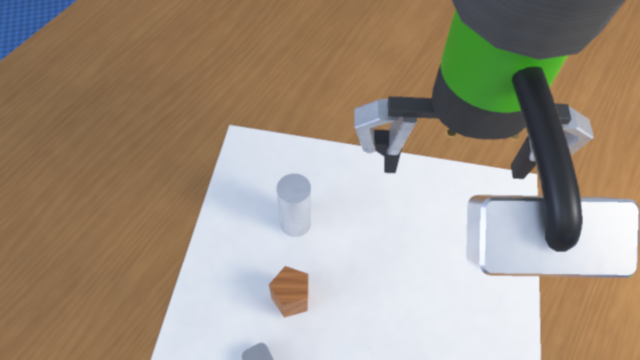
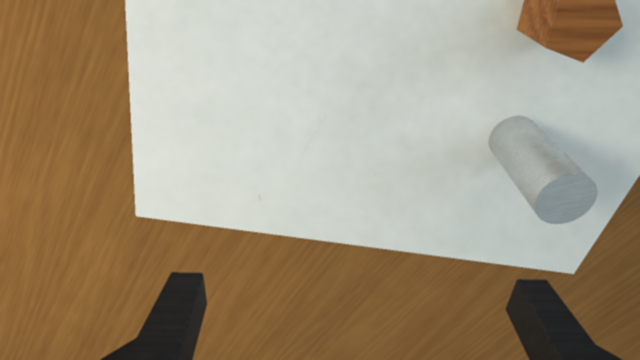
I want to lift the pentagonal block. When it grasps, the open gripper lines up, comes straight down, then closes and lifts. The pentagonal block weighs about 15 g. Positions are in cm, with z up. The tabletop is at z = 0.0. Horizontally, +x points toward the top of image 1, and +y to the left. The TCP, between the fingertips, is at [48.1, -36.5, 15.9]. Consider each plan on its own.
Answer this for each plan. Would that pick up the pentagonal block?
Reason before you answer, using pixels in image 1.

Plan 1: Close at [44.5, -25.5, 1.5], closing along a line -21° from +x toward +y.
Open fingertips: [273, 336] and [307, 255]
Their height above the table: 1.5 cm
Way in: clear.
The fingers overlap it by 1.9 cm from their tips.
Width at the pads: 3.1 cm
Once gripped, the pads press on it head-on.
Weight: about 15 g
Center of mass: [291, 292], 0.2 cm horizontally from the middle of where it's gripped
The pads can hold that.
Answer: Yes

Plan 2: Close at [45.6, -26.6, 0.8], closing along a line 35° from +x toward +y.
Open fingertips: [280, 252] and [329, 320]
Their height above the table: 0.8 cm
Way in: clear.
The fingers overlap it by 2.7 cm from their tips.
They only catch its edge, so the first finger pushes it aside.
Answer: No
